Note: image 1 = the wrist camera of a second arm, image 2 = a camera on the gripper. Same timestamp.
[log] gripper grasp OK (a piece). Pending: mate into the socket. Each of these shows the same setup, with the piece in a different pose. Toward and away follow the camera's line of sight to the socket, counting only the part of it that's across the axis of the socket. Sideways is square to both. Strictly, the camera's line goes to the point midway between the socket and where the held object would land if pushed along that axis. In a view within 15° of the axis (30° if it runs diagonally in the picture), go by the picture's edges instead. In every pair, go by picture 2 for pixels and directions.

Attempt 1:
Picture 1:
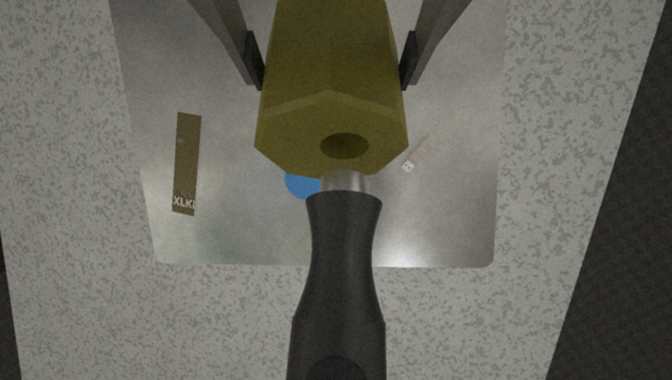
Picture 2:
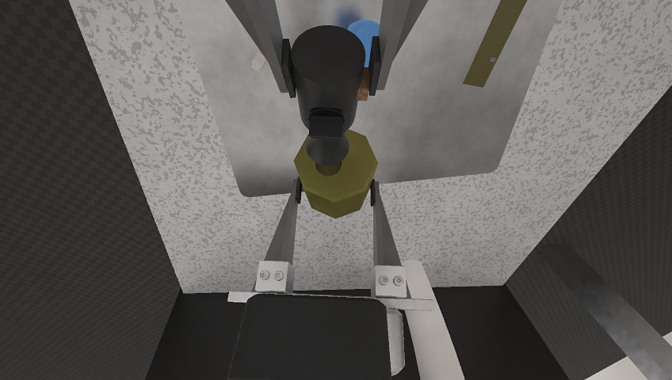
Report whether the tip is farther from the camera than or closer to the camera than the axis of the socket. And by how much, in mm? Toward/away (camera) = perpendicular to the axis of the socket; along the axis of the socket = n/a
Farther, 2.1 mm
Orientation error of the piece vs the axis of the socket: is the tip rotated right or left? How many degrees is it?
Left, 3°
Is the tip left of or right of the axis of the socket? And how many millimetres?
Right, 0.2 mm
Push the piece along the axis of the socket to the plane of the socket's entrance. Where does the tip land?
[328, 160]

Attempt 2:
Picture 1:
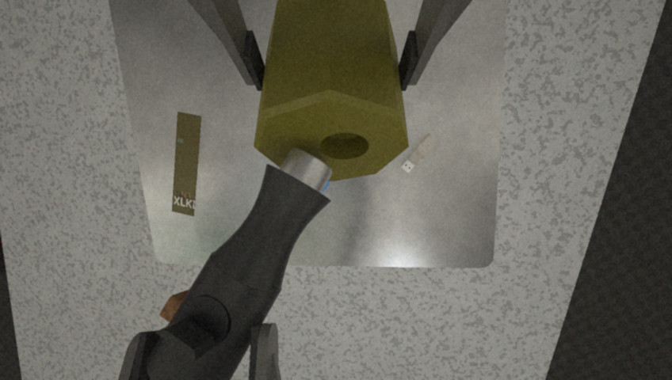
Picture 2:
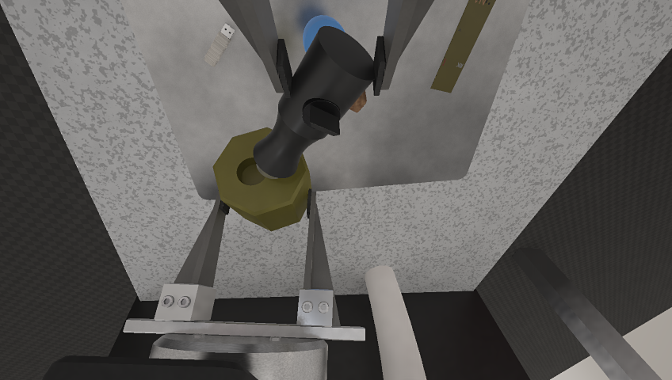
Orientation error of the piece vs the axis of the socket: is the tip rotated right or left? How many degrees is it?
Left, 33°
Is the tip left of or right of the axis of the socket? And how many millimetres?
Right, 9.4 mm
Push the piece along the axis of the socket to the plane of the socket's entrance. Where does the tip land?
[271, 170]

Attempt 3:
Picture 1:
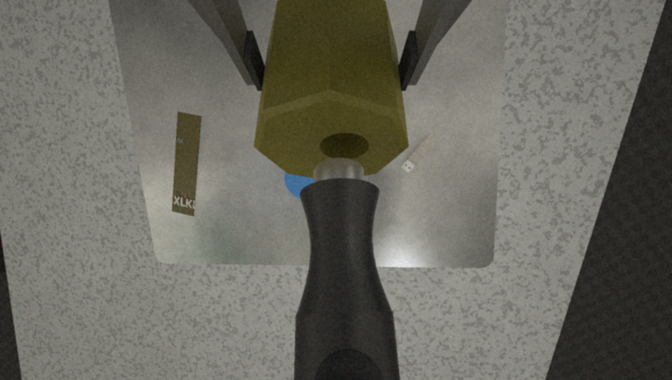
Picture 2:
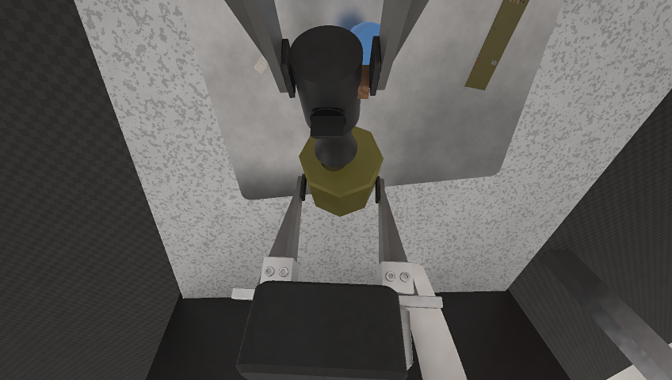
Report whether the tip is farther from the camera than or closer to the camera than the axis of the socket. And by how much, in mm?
Closer, 1.7 mm
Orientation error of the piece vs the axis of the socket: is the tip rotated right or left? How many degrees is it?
Right, 2°
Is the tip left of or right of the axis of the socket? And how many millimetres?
Right, 1.8 mm
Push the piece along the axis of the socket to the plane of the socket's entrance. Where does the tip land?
[336, 161]

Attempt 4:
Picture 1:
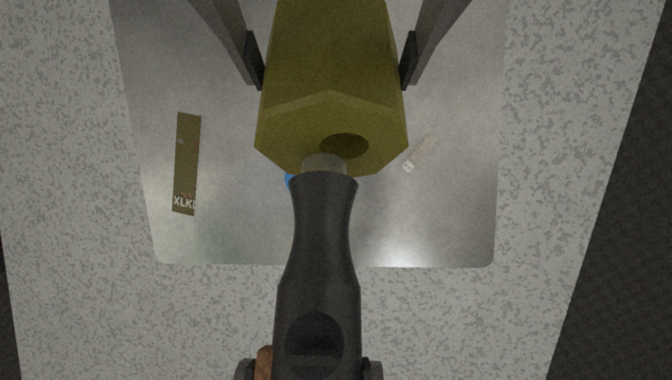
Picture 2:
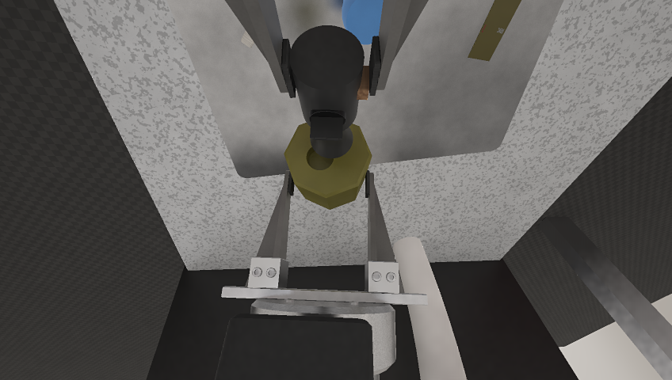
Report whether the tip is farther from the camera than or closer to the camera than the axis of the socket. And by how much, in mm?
Farther, 5.7 mm
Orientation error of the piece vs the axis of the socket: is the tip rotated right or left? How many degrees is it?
Left, 1°
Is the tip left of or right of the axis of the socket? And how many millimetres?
Right, 8.2 mm
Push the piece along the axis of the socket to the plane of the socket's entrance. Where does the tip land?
[332, 145]

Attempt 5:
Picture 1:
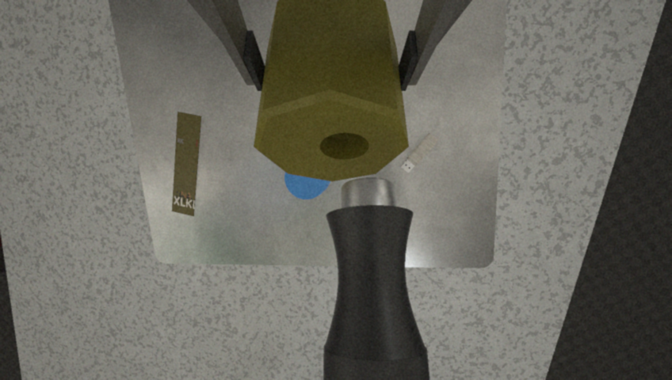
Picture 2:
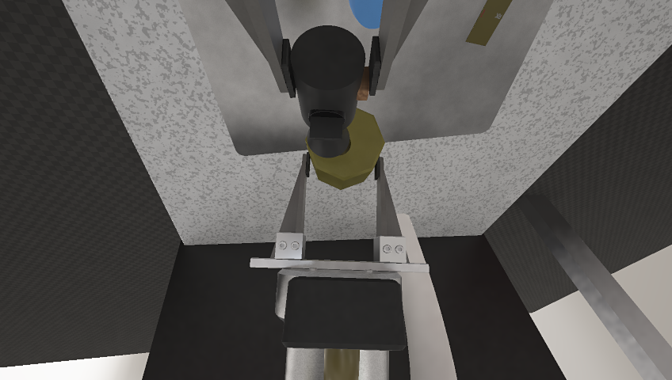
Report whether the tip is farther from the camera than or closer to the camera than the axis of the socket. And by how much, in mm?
Closer, 5.7 mm
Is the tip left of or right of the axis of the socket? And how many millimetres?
Left, 6.2 mm
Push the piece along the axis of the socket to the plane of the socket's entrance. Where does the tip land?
[328, 151]
